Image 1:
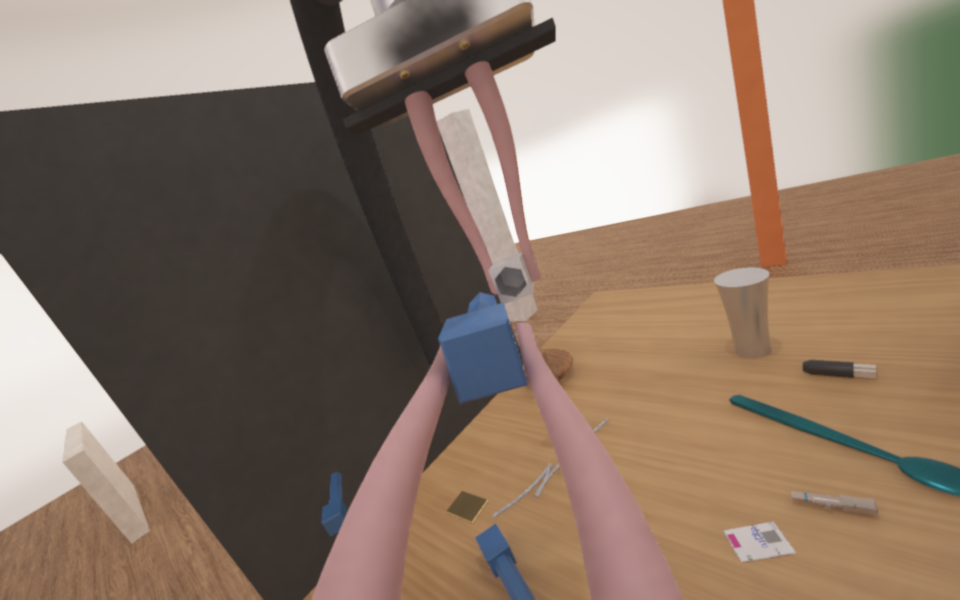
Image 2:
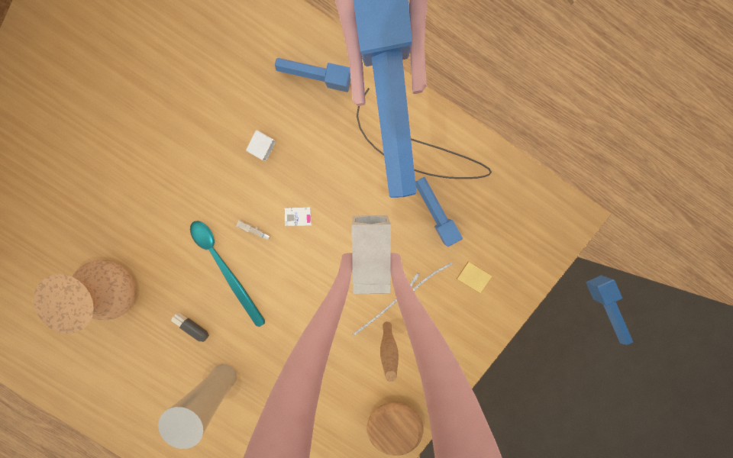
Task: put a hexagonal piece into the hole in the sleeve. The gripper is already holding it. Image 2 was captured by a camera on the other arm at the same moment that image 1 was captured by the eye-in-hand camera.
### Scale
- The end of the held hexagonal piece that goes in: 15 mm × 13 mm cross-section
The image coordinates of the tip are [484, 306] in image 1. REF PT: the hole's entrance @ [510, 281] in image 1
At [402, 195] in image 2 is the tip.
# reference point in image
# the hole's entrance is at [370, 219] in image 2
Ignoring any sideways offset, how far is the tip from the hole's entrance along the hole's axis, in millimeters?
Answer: 10.8 mm
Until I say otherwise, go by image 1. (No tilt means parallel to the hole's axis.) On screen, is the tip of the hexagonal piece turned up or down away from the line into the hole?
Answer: down
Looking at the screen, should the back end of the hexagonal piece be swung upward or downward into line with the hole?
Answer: downward
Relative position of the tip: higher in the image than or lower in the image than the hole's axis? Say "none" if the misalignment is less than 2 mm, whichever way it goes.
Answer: Lower
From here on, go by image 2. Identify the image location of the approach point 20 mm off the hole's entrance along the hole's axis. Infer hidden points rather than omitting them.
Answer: [370, 177]
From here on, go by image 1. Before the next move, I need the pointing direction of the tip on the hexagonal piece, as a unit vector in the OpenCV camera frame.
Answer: [0.02, -0.18, 0.98]
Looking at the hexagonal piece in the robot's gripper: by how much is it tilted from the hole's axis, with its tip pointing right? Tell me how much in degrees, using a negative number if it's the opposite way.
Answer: -7.3
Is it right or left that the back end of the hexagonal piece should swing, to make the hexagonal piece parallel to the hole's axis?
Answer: Left
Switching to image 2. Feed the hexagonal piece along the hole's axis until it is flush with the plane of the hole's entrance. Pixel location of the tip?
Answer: [402, 216]
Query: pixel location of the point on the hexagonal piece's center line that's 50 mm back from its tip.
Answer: [389, 84]
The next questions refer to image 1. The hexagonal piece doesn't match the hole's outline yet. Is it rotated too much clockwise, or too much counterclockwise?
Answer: It's rotated too much clockwise.
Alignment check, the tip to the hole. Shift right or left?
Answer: Right
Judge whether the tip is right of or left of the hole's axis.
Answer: Left
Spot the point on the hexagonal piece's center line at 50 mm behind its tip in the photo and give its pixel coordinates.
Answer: [483, 330]
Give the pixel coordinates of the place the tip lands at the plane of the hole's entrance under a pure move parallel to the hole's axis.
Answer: [486, 301]
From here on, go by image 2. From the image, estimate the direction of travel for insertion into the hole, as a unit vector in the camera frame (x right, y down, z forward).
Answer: [0.01, 0.97, 0.26]
